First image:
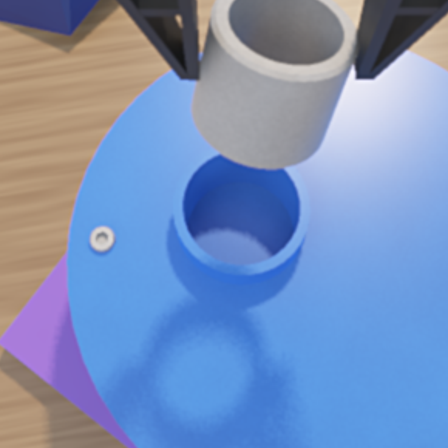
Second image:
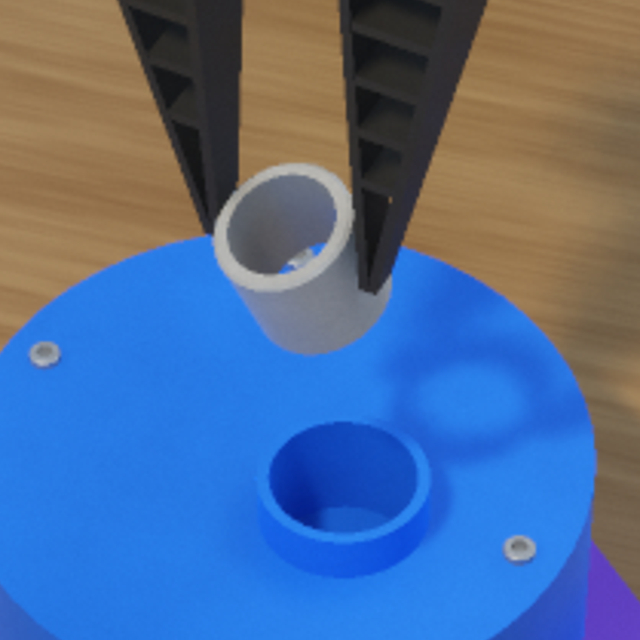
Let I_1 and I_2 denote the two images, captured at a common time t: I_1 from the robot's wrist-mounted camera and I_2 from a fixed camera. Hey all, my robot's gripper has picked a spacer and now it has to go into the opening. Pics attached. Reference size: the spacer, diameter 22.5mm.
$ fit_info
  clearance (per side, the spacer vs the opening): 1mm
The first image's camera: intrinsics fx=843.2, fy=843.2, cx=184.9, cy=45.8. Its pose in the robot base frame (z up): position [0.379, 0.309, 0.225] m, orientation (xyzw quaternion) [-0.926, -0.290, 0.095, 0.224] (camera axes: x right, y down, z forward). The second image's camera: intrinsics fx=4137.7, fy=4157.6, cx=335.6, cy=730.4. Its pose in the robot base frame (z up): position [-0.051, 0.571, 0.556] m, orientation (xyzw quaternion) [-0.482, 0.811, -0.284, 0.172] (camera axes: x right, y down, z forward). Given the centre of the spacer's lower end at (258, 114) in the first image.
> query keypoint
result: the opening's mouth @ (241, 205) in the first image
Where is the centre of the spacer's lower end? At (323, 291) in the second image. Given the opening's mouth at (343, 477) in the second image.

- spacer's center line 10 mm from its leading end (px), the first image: (271, 71)
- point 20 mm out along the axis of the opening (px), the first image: (242, 173)
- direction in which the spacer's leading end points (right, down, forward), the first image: [-0.15, 0.73, 0.67]
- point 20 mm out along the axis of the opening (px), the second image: (342, 392)
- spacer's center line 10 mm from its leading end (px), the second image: (302, 258)
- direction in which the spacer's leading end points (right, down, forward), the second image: [0.32, 0.42, 0.85]
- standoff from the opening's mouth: 0.0433 m
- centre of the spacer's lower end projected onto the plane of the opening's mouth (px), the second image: (325, 479)
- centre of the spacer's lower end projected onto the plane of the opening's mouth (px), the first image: (252, 197)

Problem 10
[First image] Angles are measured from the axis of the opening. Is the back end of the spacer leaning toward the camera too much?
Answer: No

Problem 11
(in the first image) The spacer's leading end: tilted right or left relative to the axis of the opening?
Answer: left

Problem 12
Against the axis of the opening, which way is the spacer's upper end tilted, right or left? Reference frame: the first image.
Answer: right

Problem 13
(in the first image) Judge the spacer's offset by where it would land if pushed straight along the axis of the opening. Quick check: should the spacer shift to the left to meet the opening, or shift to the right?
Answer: It should shift to the left.

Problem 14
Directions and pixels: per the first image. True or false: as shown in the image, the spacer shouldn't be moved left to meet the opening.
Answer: False

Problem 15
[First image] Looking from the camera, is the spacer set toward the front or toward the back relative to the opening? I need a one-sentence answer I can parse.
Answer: It is set toward the back.

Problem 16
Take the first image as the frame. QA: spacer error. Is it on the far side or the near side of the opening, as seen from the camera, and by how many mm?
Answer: Far side, 2.0 mm
